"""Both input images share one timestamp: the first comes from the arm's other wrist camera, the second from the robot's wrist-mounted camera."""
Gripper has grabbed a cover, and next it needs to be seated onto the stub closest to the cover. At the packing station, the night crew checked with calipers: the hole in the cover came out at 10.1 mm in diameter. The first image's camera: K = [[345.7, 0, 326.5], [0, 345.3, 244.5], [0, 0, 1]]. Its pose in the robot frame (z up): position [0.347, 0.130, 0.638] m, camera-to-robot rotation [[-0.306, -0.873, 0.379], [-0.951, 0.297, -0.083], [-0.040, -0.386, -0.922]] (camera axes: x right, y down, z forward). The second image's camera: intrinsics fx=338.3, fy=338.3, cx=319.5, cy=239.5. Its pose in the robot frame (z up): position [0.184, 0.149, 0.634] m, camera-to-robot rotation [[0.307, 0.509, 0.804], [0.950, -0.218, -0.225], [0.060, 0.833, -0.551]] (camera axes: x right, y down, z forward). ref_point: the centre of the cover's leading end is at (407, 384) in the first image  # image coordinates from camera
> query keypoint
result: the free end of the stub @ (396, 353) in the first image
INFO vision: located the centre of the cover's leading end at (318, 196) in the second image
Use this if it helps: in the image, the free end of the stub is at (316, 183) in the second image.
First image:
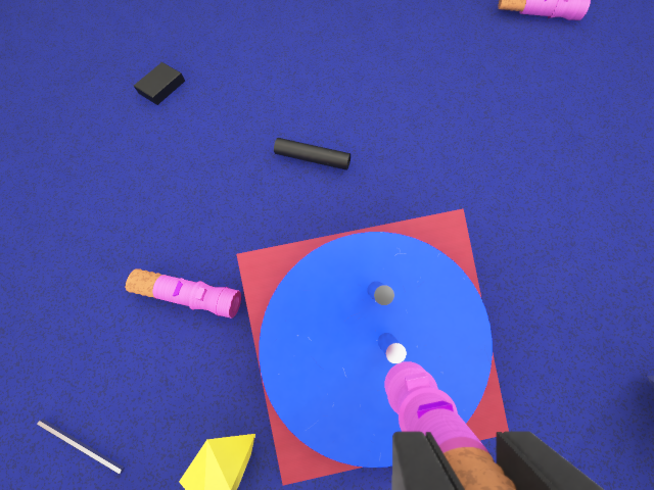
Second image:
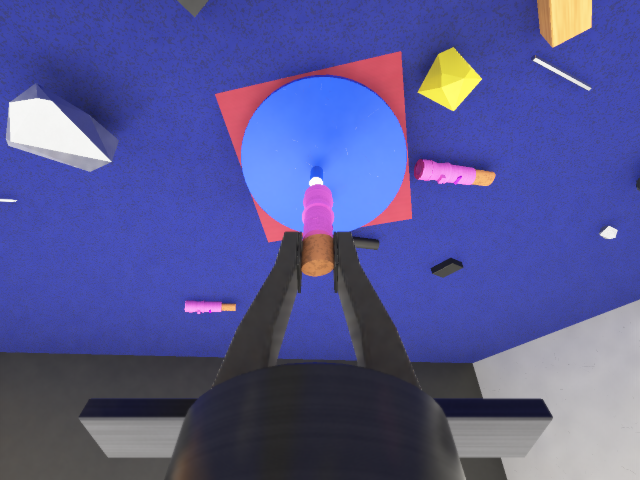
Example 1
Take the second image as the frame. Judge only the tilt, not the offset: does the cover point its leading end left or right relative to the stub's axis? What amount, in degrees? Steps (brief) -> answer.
Leading end at (318, 196)
50 mm back along its center line: (317, 241)
If it were straight, that would be at (315, 241)
The difference has a component of 1.9 px right
At about 1.97 px/mm, that's 1.9 / 1.97 = 1.0 mm
Its tail end leans asin(1.0 / 50) = 1° that way, so its leading end points left
Answer: 1 degree left
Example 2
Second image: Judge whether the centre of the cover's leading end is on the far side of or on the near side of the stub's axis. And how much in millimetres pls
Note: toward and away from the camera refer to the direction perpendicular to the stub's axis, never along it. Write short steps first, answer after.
The second image: leading end at (318, 196), stub at (316, 183)
The first image: leading end at (407, 384), stub at (396, 353)
Let g be the gap along the axis, d the offset away from the second image's camera, and s the offset to the right in the second image
s ≈ 1.9 mm
In the second image it looks 7.9 mm out along the axis: 0.43 g + 0.9 d - 0.01 s = 7.9
In the first image it looks 11.1 mm out along the axis: 0.36 g - 0.69 d - 0.63 s = 11.1
Solving: g = 26.6 mm, d = -3.9 mm
Answer: 3.9 mm to the near side
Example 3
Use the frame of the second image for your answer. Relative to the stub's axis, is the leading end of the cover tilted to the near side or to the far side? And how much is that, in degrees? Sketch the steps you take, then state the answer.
Leading end at (318, 196)
50 mm back along its center line: (317, 241)
If it were straight, that would be at (315, 241)
The difference has a component of 0.6 px to the near side
At about 1.62 px/mm, that's 0.6 / 1.62 = 0.4 mm
Its tail end leans asin(0.4 / 50) = 0° that way
Answer: 0 degrees
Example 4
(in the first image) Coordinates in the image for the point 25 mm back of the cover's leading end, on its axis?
(427, 415)
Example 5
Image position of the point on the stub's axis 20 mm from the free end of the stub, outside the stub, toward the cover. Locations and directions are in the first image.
(407, 368)
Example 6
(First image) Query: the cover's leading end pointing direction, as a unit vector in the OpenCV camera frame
[-0.02, 0.01, 1.00]
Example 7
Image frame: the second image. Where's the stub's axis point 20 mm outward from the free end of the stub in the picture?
(315, 196)
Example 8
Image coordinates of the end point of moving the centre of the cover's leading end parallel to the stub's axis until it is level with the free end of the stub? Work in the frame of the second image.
(319, 178)
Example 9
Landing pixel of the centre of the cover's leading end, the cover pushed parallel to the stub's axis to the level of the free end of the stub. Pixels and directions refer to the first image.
(391, 361)
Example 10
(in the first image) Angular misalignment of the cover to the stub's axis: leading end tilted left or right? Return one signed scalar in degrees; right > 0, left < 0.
1
